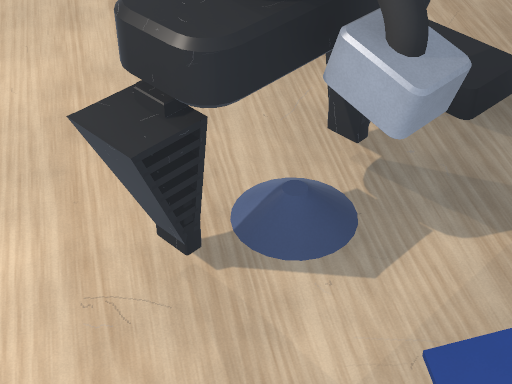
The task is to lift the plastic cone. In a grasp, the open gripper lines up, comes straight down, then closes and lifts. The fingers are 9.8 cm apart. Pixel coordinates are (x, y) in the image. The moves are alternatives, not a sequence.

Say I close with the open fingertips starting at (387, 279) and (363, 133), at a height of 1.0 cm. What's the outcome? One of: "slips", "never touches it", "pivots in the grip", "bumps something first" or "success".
never touches it

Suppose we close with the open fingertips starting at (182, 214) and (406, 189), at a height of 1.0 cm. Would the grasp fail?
Yes
